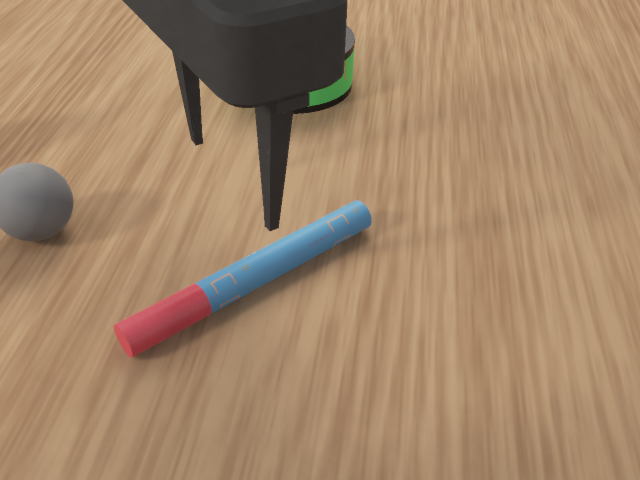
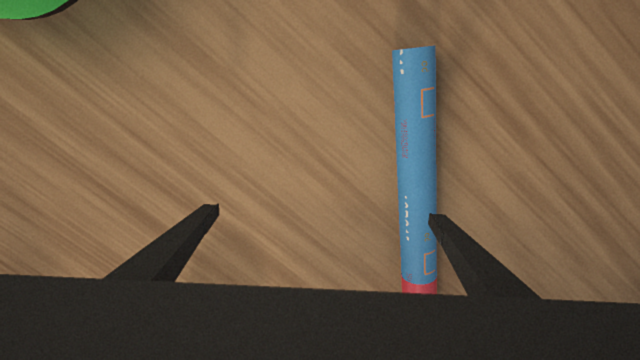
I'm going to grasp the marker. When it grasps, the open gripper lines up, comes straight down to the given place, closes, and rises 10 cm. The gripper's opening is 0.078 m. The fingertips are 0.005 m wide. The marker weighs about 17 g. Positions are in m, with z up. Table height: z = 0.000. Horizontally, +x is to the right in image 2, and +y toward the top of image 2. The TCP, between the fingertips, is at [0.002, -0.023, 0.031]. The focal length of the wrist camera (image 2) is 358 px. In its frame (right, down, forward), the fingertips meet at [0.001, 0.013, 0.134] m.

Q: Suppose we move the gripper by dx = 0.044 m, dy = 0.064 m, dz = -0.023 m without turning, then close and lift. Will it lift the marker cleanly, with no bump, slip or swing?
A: No.
